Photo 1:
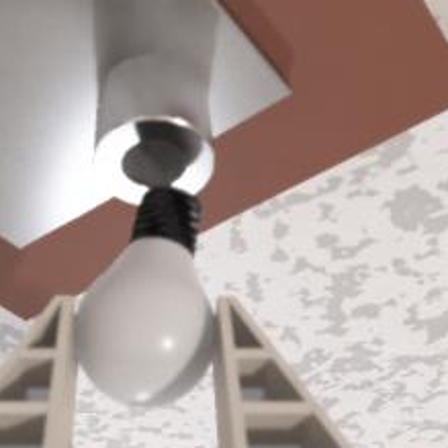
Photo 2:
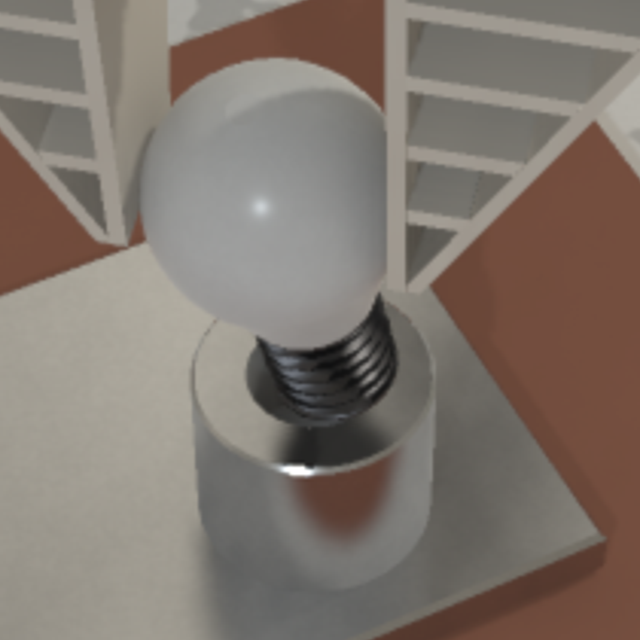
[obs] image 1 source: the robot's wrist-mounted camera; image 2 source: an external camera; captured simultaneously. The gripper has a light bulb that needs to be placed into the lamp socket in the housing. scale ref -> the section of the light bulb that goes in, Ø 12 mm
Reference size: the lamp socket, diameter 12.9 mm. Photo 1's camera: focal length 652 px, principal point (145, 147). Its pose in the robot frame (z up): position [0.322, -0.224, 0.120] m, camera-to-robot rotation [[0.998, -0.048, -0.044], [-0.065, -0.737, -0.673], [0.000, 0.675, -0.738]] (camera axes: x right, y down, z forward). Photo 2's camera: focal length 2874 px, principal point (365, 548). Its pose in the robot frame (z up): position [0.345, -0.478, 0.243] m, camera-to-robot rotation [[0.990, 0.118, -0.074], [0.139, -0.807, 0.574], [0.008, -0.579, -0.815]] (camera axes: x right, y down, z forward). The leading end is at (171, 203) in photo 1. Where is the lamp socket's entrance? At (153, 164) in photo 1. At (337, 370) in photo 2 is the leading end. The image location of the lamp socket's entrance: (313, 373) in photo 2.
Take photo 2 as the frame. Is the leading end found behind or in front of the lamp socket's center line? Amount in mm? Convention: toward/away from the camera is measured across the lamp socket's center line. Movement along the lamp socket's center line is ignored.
4.6 mm in front

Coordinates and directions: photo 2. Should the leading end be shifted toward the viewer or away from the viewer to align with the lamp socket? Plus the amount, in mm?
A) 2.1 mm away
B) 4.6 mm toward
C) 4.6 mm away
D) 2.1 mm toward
C

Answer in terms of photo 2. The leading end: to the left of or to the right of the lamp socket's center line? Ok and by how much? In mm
2.3 mm right

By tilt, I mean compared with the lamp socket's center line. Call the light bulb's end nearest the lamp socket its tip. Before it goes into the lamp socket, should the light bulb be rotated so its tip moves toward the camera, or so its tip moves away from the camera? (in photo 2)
It should be rotated so its tip moves toward the camera.

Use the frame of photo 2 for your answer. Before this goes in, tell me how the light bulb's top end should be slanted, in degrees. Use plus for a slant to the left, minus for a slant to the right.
-12°
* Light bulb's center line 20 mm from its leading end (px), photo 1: (151, 298)
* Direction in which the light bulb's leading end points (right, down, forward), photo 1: [0.19, -0.74, 0.65]
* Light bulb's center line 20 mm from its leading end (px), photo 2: (290, 238)
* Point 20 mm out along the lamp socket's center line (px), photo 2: (311, 231)
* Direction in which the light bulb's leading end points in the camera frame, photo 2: [0.19, 0.52, 0.83]
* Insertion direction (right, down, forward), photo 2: [-0.01, 0.58, 0.82]
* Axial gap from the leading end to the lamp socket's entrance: 6.1 mm
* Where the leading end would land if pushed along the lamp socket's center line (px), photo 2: (337, 412)
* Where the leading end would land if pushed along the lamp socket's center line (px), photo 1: (170, 179)
